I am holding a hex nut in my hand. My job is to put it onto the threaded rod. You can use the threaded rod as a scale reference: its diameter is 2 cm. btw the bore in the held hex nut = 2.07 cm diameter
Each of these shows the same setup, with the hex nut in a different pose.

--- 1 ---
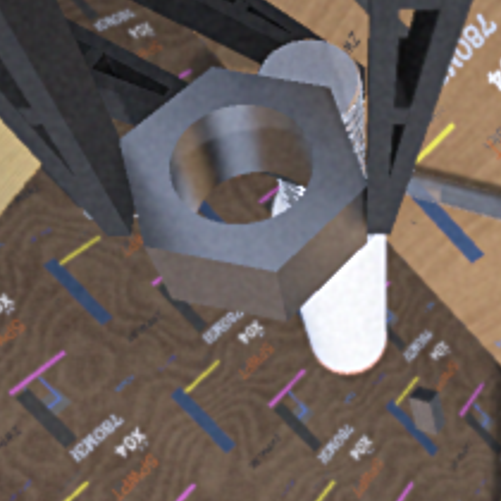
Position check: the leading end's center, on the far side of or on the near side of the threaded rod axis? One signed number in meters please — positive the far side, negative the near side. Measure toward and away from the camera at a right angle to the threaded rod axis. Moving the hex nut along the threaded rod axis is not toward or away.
-0.0265
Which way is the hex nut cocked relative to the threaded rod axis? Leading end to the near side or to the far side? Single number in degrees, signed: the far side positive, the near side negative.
-4
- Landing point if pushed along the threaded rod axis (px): [258, 228]

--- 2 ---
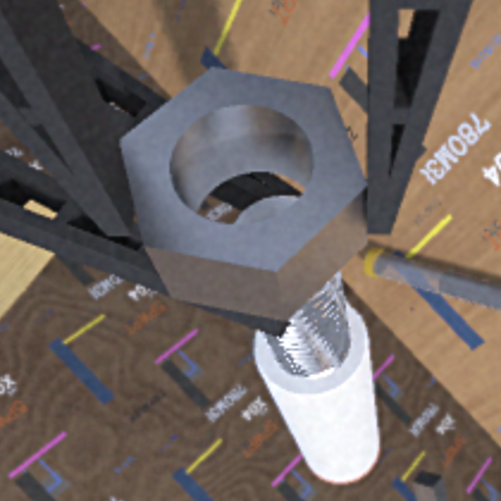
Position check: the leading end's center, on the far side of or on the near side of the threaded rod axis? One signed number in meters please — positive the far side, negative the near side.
-0.0021
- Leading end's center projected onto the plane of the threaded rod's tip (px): [267, 253]

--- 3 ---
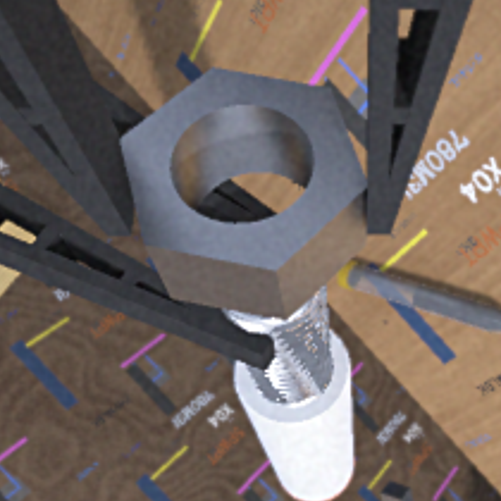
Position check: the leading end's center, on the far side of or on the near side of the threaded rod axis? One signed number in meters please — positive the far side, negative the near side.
0.0038
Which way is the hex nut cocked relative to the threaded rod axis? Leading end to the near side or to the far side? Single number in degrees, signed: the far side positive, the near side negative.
0
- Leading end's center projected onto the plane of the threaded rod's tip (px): [263, 253]

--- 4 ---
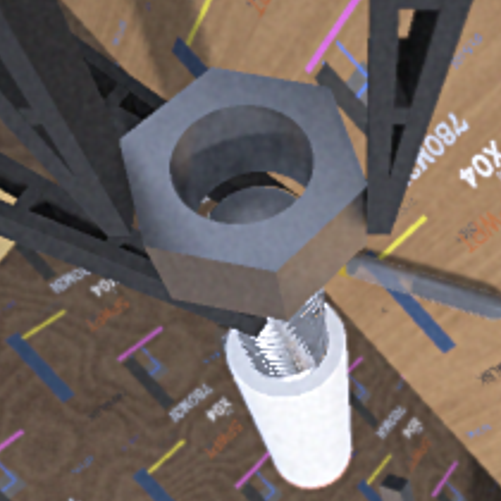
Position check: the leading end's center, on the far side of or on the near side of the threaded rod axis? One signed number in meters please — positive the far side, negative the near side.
0.0000
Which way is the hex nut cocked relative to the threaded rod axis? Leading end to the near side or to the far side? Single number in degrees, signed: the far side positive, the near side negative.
0
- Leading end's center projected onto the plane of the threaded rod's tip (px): [258, 232]
